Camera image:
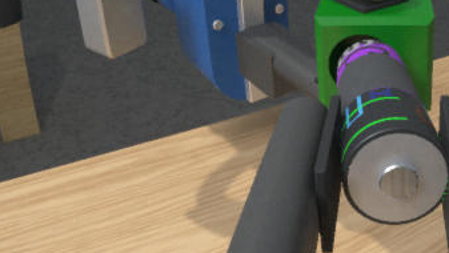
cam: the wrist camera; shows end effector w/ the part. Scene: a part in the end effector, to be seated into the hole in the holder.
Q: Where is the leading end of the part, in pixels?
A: [370, 72]
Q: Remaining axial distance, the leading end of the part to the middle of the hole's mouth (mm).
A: 4.3 mm
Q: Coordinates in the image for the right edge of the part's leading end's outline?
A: [403, 74]
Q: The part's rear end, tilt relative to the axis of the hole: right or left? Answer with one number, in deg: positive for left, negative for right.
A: -5.3
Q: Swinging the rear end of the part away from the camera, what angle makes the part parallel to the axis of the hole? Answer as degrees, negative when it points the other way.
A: 9.4
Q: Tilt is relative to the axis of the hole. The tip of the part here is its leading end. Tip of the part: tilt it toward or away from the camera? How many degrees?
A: Toward, 9.4°
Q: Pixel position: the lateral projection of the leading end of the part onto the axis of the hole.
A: [360, 71]
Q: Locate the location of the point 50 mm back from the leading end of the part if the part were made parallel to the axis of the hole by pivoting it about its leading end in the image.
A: [363, 167]
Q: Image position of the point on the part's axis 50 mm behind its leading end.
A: [387, 137]
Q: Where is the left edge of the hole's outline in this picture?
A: [328, 62]
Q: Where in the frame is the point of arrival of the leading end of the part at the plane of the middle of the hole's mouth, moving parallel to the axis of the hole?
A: [370, 66]
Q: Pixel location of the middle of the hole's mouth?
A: [361, 65]
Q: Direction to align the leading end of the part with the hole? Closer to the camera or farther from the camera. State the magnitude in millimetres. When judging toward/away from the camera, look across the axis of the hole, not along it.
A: 0.0 mm
